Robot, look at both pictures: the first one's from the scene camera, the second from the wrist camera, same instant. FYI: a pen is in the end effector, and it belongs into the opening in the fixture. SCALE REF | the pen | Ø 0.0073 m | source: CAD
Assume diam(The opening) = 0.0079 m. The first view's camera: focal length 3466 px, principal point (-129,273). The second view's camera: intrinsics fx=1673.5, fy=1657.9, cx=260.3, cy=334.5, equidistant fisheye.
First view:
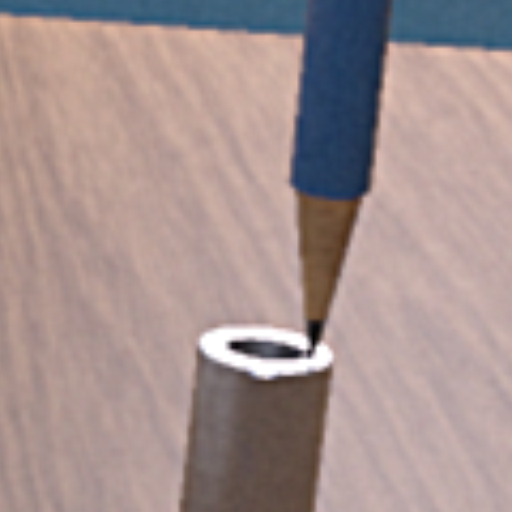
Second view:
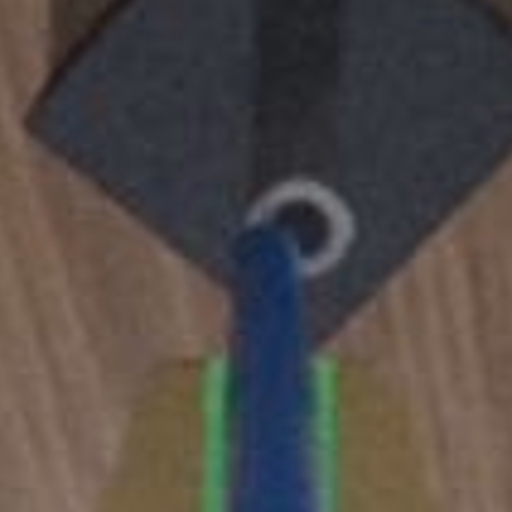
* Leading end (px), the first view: (311,358)
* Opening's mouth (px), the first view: (266,349)
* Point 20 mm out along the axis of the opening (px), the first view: (291,136)
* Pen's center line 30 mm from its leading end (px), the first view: (345,42)
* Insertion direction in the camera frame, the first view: [-0.08, 0.95, 0.29]
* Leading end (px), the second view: (264,216)
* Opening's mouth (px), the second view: (299,229)
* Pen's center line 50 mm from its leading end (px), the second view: (268,351)
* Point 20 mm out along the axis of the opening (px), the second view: (301,294)
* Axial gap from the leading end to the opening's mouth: 0.2 mm
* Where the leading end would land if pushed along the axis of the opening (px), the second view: (264,216)
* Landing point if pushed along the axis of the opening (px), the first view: (311,360)
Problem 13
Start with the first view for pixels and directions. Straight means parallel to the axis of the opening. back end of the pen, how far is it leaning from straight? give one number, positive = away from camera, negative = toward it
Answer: -6°
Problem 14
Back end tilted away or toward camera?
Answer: toward
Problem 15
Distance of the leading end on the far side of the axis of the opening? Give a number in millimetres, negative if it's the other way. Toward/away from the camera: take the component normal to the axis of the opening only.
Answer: -1.7
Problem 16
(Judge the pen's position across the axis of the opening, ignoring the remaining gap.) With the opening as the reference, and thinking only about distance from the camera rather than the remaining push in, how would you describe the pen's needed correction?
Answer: Further from the camera
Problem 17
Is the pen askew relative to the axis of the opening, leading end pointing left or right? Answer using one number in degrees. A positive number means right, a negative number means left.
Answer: 1
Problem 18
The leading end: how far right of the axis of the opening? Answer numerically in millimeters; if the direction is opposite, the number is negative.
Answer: 4.1
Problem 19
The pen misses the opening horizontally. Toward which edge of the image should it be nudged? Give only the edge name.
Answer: left
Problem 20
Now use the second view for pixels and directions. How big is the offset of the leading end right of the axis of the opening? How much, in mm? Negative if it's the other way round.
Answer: -4.1
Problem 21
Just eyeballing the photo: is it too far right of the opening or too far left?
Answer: It's too far left.
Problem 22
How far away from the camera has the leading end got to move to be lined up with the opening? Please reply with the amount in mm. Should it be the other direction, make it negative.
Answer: 1.7
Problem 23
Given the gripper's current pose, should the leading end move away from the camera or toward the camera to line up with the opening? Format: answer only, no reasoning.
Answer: Away
